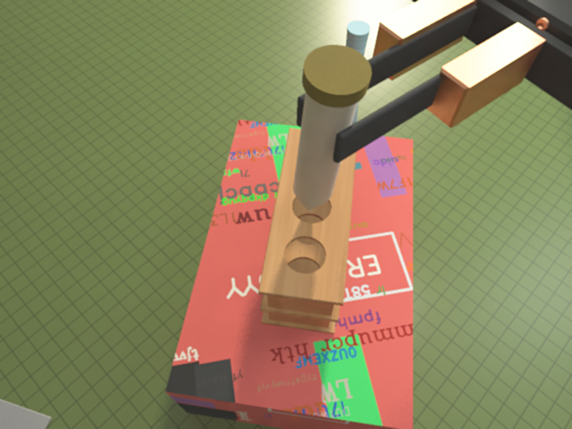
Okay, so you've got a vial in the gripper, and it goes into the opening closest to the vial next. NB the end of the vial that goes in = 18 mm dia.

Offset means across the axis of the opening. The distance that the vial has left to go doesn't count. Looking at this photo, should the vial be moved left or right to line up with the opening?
It should be moved right.

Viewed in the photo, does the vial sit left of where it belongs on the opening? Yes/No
Yes

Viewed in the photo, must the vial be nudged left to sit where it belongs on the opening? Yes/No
No

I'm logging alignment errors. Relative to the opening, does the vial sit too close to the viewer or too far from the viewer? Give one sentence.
It sits too close to the viewer.

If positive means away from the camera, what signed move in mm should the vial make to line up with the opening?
+1.2 mm

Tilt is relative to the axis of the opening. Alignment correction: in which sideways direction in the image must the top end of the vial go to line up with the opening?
Left

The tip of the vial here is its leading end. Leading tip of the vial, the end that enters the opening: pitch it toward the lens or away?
Toward the lens

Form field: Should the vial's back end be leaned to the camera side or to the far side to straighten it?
The back end should be leaned 3° to the far side.

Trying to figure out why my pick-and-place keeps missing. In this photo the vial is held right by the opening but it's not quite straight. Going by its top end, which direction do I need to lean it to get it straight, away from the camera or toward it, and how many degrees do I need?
Away from the camera, 3°
